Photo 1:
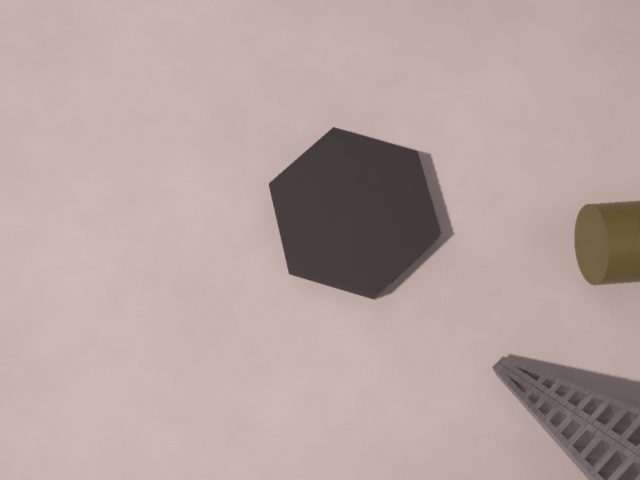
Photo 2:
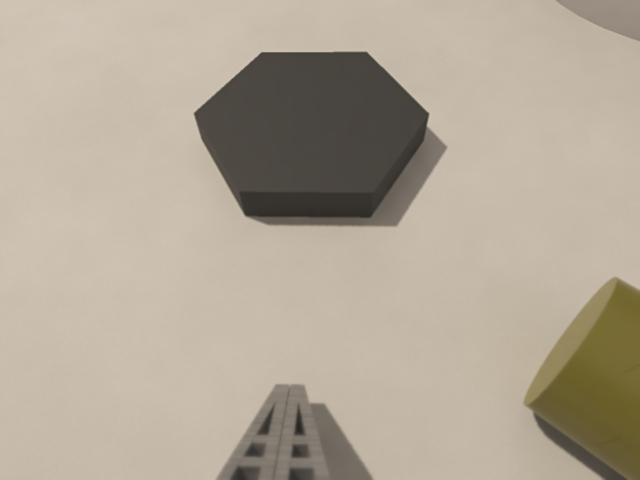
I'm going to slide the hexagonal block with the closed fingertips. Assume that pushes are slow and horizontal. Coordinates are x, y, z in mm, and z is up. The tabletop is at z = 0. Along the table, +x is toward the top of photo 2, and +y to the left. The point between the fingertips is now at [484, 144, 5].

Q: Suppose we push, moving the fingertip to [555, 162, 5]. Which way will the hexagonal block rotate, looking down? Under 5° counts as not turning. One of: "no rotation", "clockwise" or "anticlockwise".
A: clockwise

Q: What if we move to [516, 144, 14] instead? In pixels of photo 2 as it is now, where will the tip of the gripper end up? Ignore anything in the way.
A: [292, 261]

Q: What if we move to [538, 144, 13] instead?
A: [293, 197]

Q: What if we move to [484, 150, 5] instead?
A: [264, 396]
